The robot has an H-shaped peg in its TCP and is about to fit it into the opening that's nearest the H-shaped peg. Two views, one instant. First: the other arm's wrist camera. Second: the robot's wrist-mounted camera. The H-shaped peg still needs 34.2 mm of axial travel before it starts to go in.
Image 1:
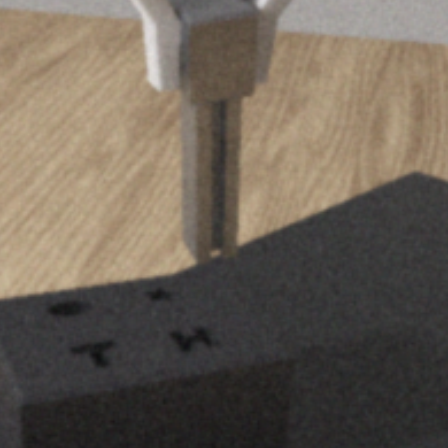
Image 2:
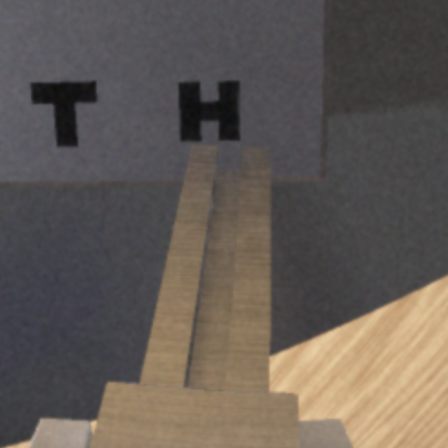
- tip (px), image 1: (209, 247)
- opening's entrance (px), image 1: (194, 338)
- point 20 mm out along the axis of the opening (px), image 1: (196, 284)
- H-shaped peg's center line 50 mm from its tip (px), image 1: (210, 104)
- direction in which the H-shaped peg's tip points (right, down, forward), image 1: [0.01, 0.75, 0.66]
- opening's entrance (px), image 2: (209, 111)
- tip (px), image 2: (230, 179)
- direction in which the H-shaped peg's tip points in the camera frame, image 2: [0.10, -0.41, 0.90]
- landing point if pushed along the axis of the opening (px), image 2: (221, 126)
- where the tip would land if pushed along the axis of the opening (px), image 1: (205, 342)
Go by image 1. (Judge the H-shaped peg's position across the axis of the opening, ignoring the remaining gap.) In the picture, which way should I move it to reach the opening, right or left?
left
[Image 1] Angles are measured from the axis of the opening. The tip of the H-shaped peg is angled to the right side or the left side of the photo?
It is angled to the right side.
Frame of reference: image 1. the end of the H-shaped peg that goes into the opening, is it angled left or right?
right
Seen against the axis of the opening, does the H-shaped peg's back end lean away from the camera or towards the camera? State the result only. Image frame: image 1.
towards
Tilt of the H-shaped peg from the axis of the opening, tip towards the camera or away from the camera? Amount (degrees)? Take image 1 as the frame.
away, 12°
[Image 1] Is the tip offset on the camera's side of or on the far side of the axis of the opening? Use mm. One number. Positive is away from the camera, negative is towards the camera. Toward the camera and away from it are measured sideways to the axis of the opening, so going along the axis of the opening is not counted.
-2.2
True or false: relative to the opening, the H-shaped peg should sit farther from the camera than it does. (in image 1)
True
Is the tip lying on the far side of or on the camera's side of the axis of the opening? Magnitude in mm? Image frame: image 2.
far side, 3.7 mm
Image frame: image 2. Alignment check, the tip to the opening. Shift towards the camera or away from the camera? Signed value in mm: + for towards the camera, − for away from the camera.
+3.7
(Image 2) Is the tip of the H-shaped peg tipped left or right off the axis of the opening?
right
